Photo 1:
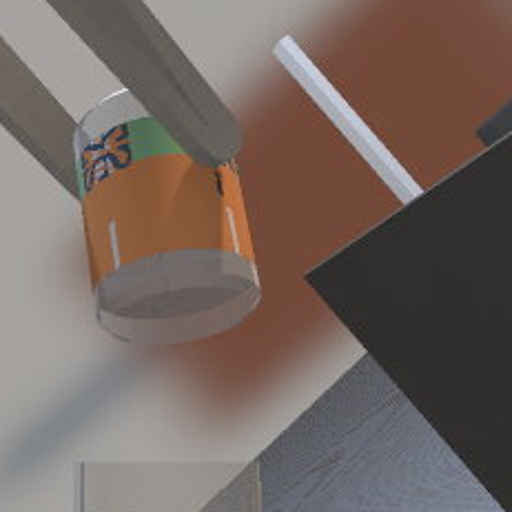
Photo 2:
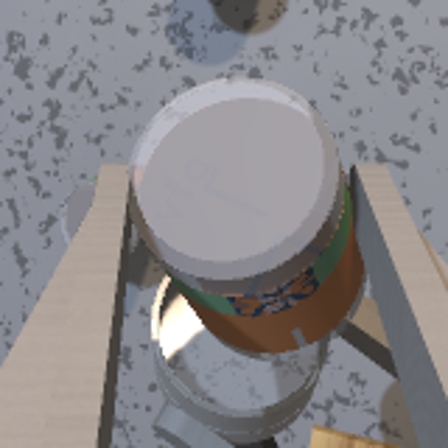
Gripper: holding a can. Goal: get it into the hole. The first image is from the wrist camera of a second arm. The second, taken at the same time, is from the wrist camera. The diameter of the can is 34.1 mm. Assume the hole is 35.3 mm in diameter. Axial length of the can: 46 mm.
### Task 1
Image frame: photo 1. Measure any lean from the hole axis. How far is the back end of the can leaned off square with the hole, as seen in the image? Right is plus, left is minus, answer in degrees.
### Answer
-8.0°

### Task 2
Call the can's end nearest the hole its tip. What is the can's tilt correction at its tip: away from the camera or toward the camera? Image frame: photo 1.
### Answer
The tip needs 11.3° away from the camera.

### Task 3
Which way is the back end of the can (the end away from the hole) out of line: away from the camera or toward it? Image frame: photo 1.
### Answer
Away from the camera

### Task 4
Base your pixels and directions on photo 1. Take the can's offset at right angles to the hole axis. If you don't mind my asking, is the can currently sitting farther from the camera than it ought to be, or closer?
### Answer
closer

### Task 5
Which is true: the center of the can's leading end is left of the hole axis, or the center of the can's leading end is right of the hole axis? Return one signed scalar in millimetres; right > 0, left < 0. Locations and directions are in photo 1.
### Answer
3.1

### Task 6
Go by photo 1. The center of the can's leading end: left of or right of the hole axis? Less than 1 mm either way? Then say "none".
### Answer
Right
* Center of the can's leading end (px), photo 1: [179, 318]
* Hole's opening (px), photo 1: [165, 462]
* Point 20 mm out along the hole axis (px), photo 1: [165, 366]
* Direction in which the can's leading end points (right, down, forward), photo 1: [0.13, 0.94, -0.33]
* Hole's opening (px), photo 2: [240, 322]
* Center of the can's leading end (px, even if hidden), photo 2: [278, 271]
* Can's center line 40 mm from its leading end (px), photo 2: [235, 184]
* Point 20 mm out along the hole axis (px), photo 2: [245, 288]
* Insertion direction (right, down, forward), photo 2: [-0.01, 0.61, 0.79]
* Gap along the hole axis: 29.4 mm
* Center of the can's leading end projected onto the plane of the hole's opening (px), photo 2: [268, 322]
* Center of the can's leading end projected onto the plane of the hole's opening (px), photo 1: [181, 462]

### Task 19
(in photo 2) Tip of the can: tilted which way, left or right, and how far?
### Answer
13.5° to the right
